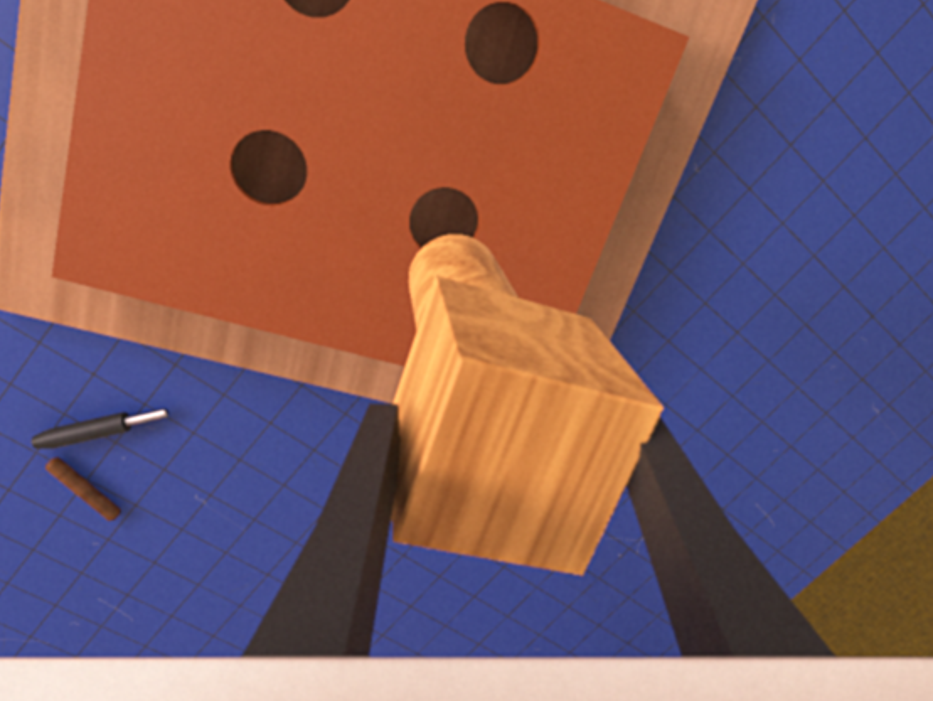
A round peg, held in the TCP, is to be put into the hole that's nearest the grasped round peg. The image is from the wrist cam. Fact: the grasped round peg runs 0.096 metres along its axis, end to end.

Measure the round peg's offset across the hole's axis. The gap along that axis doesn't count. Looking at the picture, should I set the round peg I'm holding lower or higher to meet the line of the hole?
higher

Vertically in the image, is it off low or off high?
Low

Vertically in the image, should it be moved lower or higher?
Higher

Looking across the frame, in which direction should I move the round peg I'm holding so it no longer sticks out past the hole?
To the right.

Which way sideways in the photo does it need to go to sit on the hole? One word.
right

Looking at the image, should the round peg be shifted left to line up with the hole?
No
